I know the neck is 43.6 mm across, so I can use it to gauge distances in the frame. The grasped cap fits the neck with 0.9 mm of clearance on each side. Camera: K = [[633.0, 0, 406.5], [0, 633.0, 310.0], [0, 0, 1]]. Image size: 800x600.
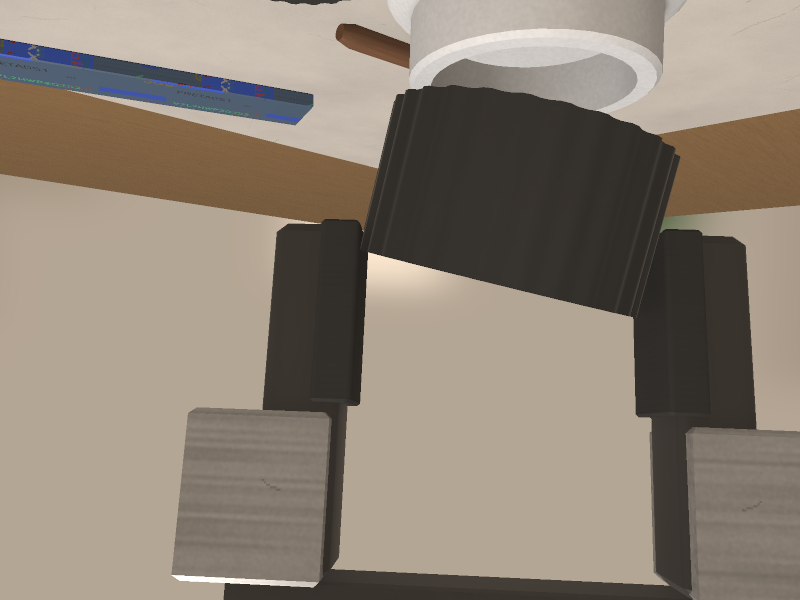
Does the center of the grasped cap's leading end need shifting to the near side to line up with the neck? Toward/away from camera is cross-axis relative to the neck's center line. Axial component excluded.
Yes

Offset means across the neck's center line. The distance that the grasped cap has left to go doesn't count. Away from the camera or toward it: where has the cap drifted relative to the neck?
Away from it

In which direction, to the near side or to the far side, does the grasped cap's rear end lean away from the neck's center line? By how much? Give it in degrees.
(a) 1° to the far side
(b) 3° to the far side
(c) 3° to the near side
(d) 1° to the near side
b

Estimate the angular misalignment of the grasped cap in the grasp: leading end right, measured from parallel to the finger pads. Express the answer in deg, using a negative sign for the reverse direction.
12

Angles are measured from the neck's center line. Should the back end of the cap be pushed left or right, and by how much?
Right, 12°

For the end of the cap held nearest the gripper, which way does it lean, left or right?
left
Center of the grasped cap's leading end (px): [531, 136]
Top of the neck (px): [531, 88]
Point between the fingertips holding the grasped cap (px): [504, 238]
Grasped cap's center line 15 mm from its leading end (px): [510, 217]
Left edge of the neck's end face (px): [415, 92]
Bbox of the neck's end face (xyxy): [414, 37, 656, 124]
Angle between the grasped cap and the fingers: 19°
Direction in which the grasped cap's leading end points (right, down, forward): [0.24, -0.97, -0.08]
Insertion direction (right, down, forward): [0.03, -1.00, 0.01]
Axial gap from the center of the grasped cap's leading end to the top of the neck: 0.0079 m
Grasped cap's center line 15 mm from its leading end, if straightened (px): [528, 218]
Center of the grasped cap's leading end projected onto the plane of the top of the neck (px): [532, 92]
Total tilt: 13°
